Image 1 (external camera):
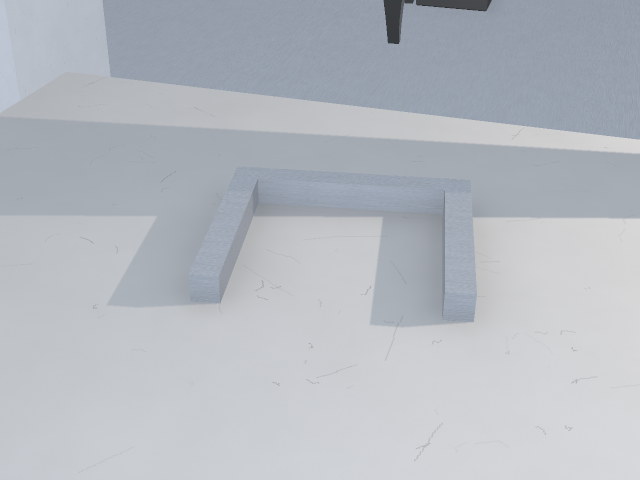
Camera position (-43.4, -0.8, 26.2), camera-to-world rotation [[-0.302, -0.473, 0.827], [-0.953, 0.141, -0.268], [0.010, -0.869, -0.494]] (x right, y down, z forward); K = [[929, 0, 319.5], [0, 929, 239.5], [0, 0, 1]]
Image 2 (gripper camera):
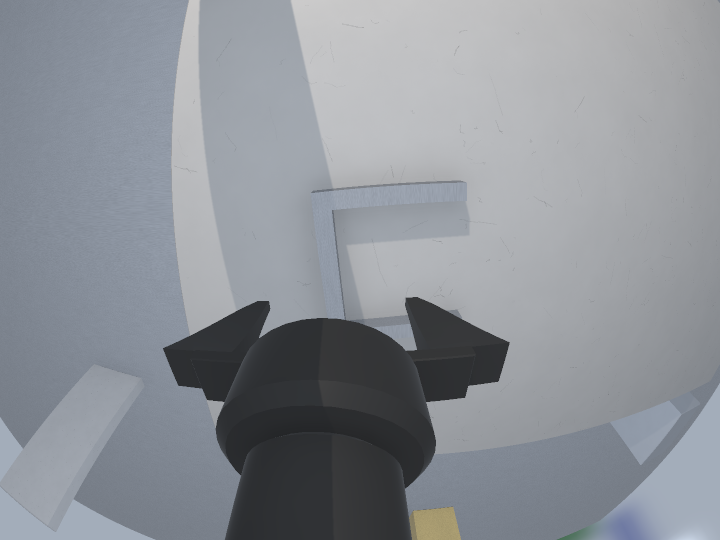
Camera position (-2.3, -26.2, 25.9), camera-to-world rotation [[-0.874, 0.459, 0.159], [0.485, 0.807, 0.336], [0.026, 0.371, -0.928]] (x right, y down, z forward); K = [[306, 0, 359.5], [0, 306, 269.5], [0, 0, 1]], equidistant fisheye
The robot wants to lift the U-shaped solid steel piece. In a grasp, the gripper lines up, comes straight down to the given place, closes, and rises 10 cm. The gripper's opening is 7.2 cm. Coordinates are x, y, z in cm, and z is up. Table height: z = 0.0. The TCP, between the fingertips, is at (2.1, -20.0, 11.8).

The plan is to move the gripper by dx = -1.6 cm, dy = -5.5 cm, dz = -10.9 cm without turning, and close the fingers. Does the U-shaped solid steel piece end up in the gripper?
No.

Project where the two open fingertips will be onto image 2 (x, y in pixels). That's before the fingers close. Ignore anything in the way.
(281, 179) and (369, 176)

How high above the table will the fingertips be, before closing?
0.9 cm
